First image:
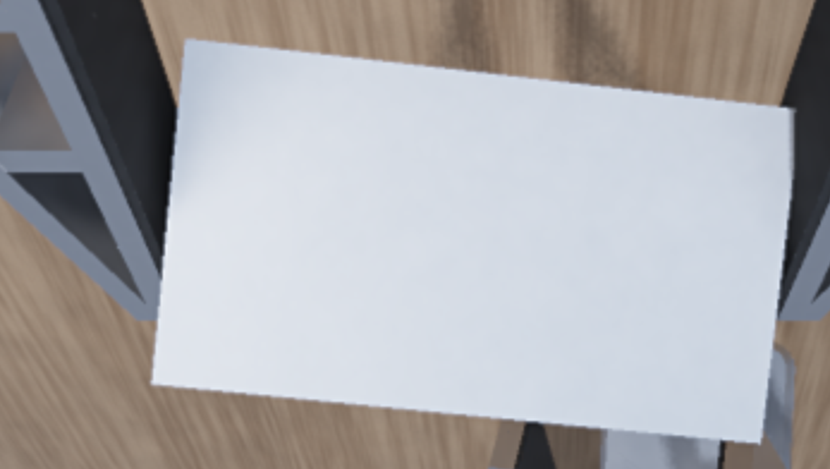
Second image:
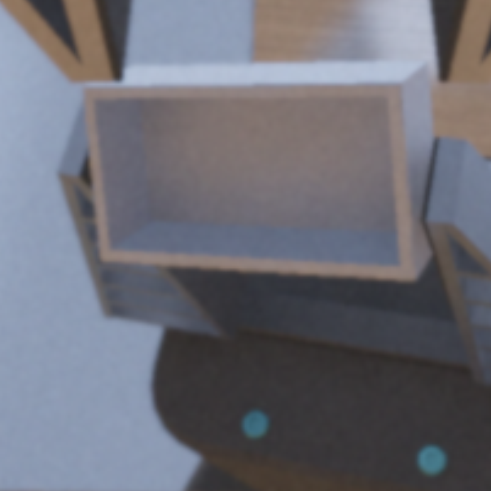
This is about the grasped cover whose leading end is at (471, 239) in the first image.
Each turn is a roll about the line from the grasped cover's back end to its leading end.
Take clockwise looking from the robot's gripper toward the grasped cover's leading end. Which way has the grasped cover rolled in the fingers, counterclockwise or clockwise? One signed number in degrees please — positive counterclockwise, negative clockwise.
-6
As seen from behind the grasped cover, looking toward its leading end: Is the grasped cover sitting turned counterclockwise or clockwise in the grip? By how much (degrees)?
6° clockwise
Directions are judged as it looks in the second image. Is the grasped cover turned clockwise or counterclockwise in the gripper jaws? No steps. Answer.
counterclockwise
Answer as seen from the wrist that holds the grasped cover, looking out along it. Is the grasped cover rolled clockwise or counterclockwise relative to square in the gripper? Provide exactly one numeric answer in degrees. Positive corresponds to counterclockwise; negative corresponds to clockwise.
-6
